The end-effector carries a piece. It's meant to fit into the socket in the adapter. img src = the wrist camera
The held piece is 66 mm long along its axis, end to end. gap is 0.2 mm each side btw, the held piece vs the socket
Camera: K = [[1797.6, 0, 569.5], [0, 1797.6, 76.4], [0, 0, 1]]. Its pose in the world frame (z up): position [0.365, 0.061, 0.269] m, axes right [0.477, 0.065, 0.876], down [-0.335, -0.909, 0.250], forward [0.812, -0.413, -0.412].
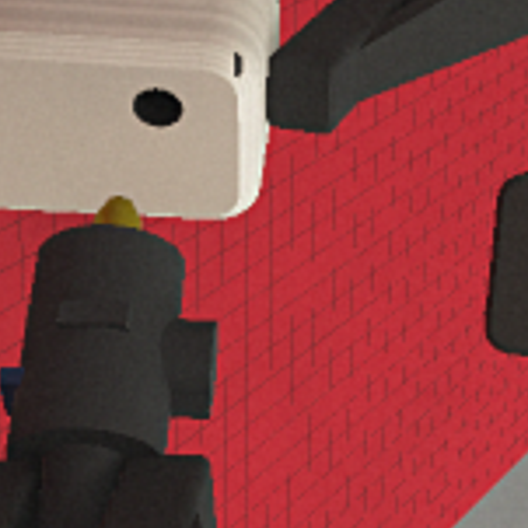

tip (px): (120, 203)
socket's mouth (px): (157, 107)
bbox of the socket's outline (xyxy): [132, 88, 182, 127]
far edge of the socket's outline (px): (153, 126)
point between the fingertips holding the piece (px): (88, 496)
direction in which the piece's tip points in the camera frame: [-0.04, -0.80, 0.60]
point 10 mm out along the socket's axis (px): (141, 177)
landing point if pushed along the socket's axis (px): (138, 126)

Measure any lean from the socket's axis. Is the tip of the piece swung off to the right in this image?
No.

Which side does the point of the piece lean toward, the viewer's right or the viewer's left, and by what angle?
The viewer's left, 5°

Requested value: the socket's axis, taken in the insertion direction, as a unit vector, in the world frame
[0.83, 0.22, -0.51]

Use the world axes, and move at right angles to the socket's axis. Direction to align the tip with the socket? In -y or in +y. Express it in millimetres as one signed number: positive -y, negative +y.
-2.3

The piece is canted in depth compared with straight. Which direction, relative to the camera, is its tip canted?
Toward the camera

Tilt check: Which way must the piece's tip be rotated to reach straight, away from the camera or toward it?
The tip must be rotated 15° away from the camera.

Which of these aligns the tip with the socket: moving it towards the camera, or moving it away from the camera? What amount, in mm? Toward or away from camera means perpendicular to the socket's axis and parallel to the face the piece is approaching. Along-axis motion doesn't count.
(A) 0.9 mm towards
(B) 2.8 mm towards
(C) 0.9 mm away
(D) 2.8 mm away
B

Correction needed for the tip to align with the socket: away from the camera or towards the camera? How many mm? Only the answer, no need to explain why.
towards, 2.8 mm

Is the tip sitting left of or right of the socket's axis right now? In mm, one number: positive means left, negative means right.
1.3

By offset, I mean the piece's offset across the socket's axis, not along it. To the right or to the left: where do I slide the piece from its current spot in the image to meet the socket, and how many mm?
To the right, 1.3 mm

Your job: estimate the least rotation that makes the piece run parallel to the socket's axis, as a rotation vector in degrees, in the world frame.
[-8, -1, -14]
